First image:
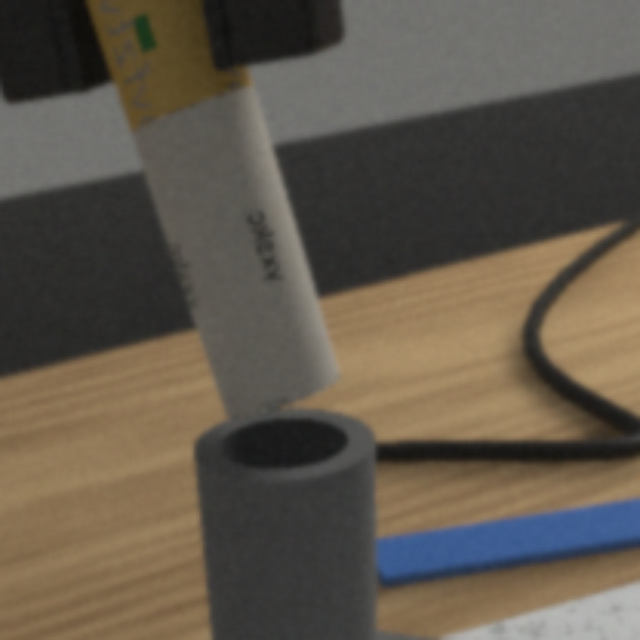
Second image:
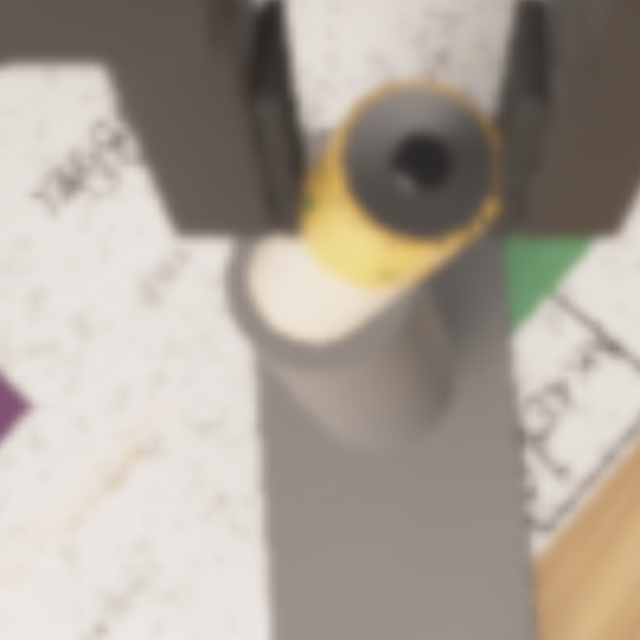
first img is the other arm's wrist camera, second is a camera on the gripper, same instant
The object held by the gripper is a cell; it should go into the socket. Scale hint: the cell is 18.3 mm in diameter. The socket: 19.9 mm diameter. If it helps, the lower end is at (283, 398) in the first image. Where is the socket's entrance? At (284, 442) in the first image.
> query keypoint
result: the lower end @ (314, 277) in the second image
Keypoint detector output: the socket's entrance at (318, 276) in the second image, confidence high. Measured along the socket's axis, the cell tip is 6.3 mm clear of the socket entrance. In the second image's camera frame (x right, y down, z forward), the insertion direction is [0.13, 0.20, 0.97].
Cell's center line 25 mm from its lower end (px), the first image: (230, 231)
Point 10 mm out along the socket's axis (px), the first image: (280, 379)
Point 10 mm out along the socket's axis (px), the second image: (306, 257)
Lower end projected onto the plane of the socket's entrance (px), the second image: (322, 289)
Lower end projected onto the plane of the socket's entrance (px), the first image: (285, 437)
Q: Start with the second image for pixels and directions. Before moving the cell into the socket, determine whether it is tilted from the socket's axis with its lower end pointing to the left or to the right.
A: Left
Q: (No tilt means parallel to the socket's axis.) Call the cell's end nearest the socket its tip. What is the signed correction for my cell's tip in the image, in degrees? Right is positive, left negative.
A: 19°
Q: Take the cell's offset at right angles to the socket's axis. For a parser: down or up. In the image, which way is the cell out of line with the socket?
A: down
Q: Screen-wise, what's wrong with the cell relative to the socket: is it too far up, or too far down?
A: It's too far down on the screen.
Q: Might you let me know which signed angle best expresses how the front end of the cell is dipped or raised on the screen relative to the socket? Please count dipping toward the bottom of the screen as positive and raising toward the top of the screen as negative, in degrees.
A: -5°
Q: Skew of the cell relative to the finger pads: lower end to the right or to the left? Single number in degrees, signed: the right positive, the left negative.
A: -12
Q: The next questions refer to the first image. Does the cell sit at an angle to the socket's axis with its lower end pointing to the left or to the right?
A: Right
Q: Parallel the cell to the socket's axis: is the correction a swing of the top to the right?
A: Yes
